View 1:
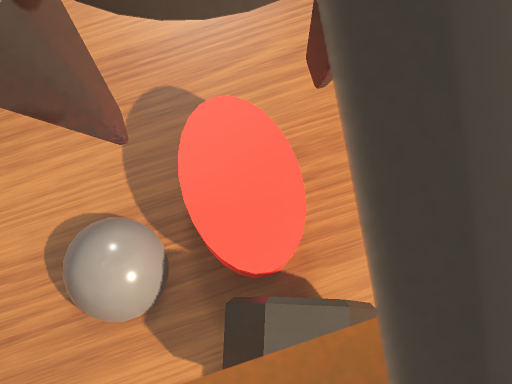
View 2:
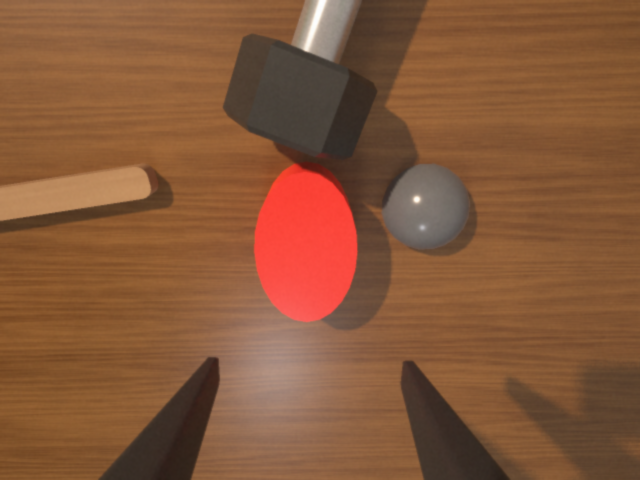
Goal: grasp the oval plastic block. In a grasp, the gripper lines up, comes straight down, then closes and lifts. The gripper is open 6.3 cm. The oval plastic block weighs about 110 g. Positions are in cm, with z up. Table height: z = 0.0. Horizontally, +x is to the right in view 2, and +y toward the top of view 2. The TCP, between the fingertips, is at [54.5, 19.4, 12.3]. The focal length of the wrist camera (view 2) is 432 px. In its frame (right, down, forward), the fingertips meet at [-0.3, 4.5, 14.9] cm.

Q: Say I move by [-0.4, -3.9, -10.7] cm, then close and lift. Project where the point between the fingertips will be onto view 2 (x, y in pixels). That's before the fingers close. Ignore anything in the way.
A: [306, 316]

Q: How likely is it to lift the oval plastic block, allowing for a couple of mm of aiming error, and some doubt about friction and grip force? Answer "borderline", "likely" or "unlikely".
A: unlikely

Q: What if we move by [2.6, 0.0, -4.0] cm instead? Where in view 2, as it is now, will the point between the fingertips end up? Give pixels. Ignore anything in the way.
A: [372, 314]

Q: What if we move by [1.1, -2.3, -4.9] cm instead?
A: [336, 348]
